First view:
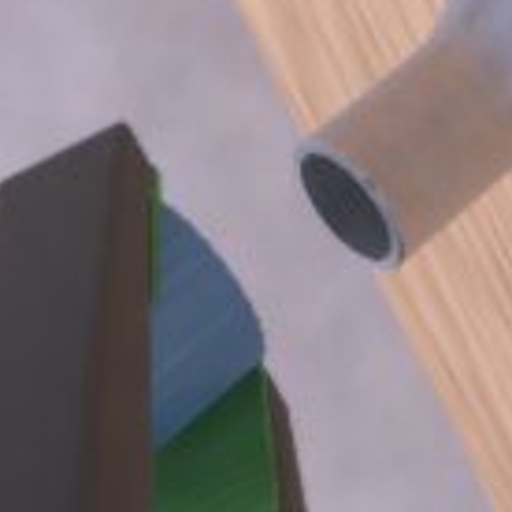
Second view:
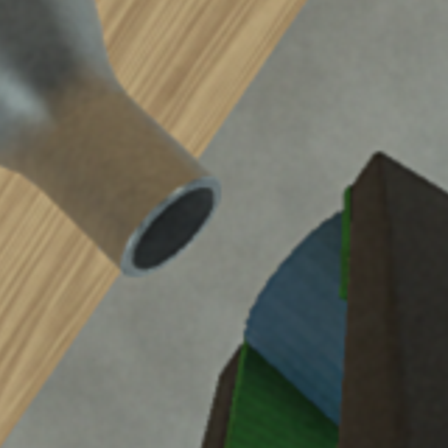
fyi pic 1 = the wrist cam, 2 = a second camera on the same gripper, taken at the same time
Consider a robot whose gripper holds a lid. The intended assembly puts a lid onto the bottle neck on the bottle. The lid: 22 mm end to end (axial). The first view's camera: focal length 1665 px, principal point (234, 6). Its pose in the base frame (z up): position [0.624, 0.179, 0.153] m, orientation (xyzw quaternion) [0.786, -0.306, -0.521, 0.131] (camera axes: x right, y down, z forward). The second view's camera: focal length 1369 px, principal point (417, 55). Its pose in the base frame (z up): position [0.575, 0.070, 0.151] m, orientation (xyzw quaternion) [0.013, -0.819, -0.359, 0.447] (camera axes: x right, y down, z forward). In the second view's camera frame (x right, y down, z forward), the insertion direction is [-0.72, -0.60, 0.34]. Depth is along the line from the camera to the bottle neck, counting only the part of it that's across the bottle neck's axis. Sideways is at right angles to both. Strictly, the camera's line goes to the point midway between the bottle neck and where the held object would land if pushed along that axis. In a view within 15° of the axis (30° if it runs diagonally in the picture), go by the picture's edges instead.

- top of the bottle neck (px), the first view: (344, 207)
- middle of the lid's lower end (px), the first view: (193, 275)
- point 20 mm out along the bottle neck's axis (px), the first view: (173, 347)
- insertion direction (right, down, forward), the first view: [0.74, -0.53, 0.42]
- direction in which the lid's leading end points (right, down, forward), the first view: [0.74, -0.55, 0.40]
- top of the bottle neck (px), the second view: (174, 228)
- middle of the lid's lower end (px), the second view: (306, 274)
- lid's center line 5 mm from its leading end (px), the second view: (339, 303)
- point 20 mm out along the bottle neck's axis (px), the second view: (305, 355)
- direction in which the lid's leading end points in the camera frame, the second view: [-0.74, -0.58, 0.33]
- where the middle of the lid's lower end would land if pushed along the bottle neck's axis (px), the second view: (239, 210)
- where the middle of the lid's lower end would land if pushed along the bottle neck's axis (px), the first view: (281, 205)
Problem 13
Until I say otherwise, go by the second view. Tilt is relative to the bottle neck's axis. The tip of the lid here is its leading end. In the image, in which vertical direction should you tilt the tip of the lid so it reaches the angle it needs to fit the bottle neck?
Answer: Up
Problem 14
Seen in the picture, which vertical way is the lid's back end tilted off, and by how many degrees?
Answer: Up, 2°
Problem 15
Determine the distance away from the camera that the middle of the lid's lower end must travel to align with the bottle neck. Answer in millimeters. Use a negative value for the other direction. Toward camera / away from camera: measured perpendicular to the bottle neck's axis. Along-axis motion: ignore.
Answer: -10.1
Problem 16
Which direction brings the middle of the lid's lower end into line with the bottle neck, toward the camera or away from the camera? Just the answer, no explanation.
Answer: toward
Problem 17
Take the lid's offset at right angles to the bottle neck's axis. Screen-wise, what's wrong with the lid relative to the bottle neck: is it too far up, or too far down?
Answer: It's too far up on the screen.
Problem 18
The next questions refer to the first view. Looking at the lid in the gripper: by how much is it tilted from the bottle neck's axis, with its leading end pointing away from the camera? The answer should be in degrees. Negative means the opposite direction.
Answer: -2
